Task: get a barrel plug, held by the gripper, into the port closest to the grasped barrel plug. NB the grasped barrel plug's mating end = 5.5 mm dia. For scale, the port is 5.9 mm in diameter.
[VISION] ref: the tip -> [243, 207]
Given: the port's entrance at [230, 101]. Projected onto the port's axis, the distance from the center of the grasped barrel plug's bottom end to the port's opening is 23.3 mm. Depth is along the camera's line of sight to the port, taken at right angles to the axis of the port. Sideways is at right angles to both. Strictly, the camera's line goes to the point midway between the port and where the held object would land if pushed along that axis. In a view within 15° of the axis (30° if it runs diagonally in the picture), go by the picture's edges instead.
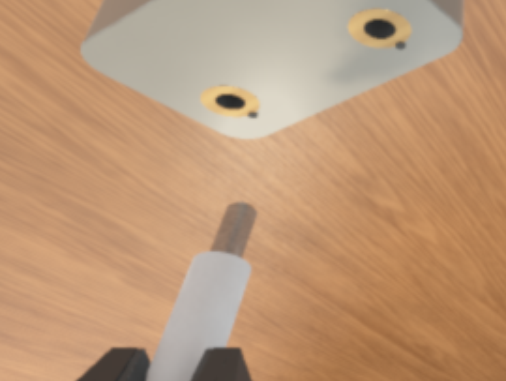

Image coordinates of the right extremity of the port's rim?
[245, 104]
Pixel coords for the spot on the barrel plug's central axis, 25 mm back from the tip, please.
[190, 350]
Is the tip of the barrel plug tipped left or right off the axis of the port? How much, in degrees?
right, 6°
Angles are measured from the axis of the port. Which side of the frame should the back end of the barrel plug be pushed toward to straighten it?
Right
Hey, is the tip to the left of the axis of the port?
no
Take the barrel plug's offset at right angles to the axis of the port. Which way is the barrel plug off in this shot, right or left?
It's off to the right.
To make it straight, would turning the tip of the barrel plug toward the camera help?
Yes
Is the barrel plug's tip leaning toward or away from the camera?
It's leaning away from the camera.
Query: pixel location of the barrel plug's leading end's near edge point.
[245, 202]
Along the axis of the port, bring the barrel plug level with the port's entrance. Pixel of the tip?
[269, 99]
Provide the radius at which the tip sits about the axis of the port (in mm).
8 mm
